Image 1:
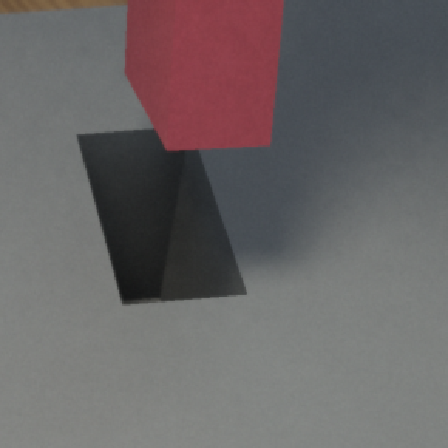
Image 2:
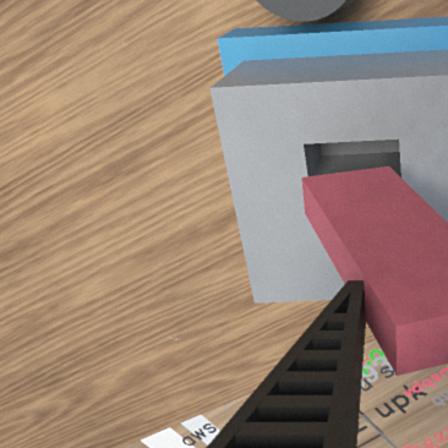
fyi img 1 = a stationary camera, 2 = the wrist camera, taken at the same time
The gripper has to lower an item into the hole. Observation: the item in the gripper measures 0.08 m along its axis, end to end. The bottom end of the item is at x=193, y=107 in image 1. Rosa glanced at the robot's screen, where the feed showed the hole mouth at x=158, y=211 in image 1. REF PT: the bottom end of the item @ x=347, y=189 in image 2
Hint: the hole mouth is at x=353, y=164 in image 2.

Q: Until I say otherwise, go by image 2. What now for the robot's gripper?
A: Swing the item's rear end 20° left and 6° away from the camera, pivoting on its tip. Turn it 3° counterclockwise, as seen from its rear end. Move the item 0.0020 m towards the camera. Then push it straight in.
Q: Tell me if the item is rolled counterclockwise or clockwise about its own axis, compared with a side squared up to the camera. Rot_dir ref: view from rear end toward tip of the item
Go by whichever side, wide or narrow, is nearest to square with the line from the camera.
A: Clockwise
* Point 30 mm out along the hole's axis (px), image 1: x=191, y=13
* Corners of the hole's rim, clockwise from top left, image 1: x=76, y=134, x=190, y=125, x=247, y=294, x=122, y=305
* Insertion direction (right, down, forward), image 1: [0.01, 0.62, 0.79]
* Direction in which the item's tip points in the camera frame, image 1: [0.03, 0.86, 0.51]
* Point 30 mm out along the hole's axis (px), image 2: x=345, y=200
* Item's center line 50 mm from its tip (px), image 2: x=406, y=264
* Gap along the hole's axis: 0.0170 m
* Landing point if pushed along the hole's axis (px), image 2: x=351, y=169
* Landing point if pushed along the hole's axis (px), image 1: x=174, y=213
